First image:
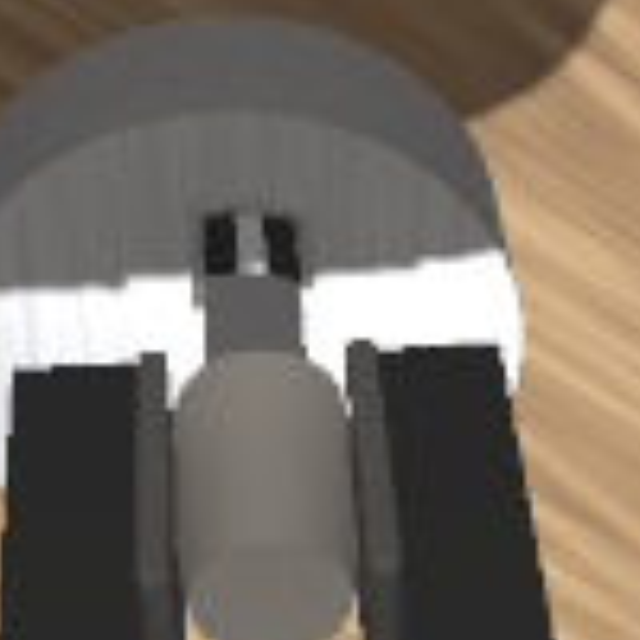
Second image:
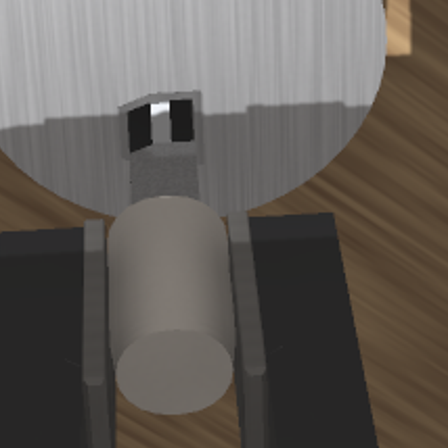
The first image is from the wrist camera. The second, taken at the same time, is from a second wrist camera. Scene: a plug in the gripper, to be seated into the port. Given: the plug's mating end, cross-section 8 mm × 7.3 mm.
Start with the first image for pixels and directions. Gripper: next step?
It's lined up and straight, so guide it straight in.

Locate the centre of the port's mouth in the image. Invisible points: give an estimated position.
(250, 254)

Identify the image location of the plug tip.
(253, 312)

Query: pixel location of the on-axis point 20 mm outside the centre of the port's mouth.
(259, 412)

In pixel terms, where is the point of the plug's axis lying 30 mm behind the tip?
(269, 575)

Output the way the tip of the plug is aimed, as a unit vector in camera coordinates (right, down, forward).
[-0.05, -0.45, 0.89]

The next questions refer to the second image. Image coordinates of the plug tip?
(163, 170)

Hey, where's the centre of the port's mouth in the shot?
(161, 130)

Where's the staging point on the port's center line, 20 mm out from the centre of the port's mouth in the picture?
(167, 238)

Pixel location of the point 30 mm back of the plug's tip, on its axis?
(173, 355)

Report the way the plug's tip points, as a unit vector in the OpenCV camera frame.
[-0.05, -0.45, 0.89]

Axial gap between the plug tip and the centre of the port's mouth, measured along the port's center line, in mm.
7.8 mm

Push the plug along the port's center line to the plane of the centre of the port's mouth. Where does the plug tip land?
(161, 130)

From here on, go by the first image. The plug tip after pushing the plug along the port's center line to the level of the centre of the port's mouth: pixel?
(250, 253)
